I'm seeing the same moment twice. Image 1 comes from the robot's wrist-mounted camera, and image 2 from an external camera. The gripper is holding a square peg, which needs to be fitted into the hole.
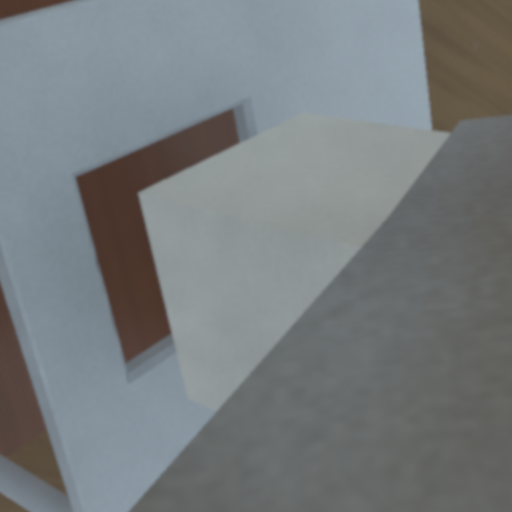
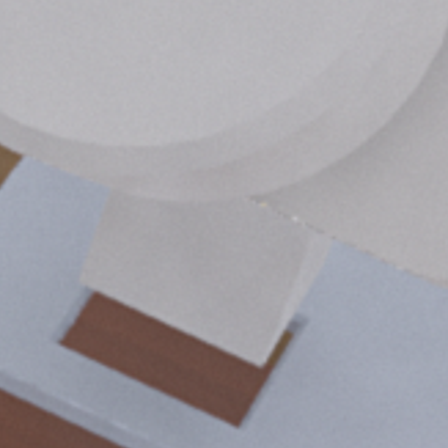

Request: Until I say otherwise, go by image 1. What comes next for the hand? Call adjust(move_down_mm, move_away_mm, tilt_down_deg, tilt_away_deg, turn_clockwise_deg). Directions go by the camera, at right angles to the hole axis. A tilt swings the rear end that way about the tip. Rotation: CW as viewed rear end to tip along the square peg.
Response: adjust(0.0, 0.0, 0, 0, 0)
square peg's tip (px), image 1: x=248, y=249
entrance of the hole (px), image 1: x=192, y=233
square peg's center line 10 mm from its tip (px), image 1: x=298, y=262
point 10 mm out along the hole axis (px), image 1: x=237, y=246
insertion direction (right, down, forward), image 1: [-0.80, -0.13, 0.59]
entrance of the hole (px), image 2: x=181, y=329
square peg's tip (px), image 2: x=202, y=272
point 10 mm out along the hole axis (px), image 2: x=198, y=282
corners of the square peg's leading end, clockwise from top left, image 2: x=146, y=181, x=324, y=263, x=261, y=367, x=77, y=281
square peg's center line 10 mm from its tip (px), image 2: x=220, y=224
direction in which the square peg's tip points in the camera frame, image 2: [-0.18, 0.77, 0.61]
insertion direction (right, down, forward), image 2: [-0.18, 0.77, 0.61]
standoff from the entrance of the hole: 12.2 mm
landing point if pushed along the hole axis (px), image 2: x=181, y=329
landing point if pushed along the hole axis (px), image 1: x=192, y=233
